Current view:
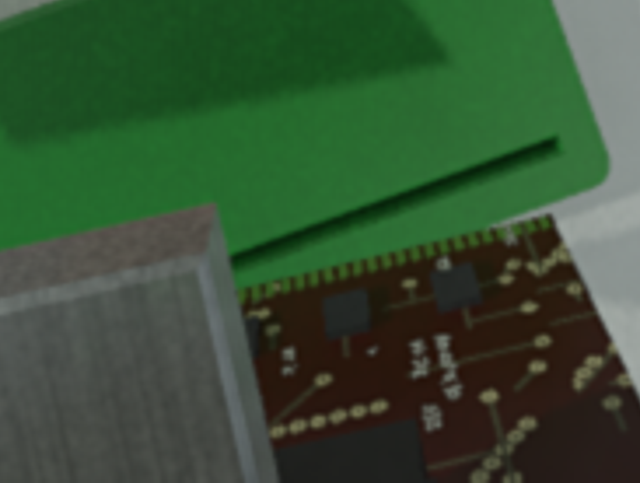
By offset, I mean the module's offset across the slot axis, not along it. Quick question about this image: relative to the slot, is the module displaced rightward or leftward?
It's displaced leftward.
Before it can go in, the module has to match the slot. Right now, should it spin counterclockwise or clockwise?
counterclockwise
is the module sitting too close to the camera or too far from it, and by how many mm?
too close to the camera, 1.7 mm
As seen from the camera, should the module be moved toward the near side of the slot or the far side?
far
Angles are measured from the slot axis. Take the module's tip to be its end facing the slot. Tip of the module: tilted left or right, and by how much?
Left by 2°
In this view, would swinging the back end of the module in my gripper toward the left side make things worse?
No
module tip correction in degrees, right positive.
2
